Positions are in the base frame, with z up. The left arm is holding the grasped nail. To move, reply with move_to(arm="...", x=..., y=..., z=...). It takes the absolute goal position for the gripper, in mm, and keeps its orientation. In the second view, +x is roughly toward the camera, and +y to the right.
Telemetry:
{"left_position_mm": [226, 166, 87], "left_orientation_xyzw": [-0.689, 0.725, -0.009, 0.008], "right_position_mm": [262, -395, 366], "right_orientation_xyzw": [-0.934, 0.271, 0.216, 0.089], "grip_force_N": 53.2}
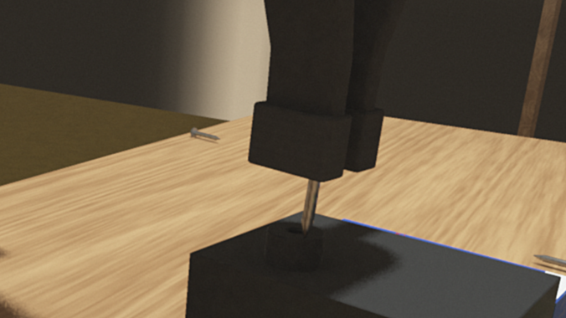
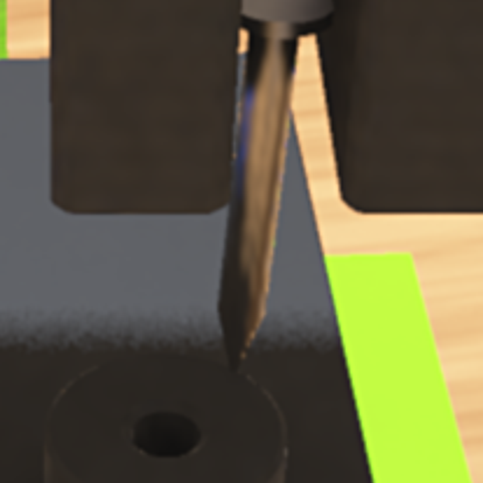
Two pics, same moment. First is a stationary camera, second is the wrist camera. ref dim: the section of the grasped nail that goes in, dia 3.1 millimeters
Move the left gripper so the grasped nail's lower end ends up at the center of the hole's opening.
move_to(arm="left", x=231, y=161, z=87)
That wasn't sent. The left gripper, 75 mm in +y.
move_to(arm="left", x=226, y=241, z=87)
